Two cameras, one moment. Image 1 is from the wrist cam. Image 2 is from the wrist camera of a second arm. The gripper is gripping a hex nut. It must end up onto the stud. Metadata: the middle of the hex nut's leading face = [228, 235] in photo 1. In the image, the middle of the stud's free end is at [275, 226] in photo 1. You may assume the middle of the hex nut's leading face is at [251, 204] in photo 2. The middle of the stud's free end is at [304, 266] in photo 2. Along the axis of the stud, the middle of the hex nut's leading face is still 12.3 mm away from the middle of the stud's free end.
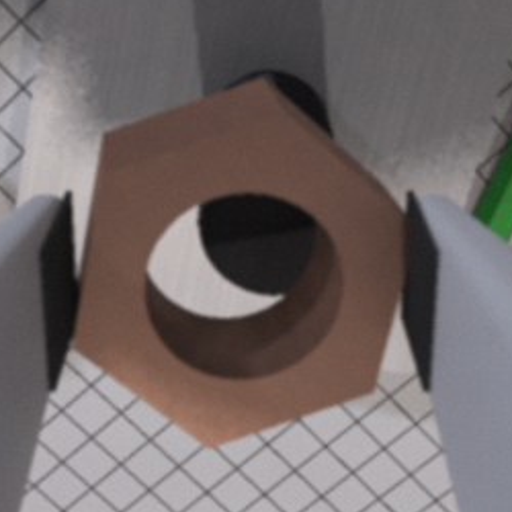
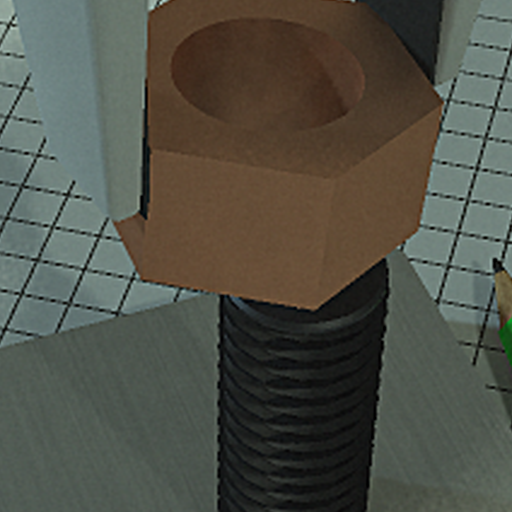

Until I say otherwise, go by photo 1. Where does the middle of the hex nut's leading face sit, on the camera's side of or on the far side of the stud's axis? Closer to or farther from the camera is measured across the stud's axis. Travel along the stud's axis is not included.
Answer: camera's side

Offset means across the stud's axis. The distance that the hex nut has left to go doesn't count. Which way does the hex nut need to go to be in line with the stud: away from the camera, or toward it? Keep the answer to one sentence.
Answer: It needs to go away from the camera.

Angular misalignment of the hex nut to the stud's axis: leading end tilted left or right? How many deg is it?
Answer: 6° left

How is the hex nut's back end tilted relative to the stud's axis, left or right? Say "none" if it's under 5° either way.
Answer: right

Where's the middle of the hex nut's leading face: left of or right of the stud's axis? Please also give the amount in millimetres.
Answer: 7 mm left

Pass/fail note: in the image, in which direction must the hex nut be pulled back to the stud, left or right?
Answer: Right

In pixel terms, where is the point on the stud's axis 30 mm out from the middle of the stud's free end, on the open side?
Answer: [282, 307]

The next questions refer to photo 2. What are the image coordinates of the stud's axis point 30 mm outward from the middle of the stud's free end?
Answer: [314, 92]

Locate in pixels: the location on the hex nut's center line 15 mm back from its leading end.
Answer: [263, 109]

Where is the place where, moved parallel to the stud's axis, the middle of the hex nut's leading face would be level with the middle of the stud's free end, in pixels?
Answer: [250, 272]

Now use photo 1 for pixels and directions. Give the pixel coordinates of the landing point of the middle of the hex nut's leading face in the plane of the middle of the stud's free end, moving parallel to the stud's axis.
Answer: [229, 206]
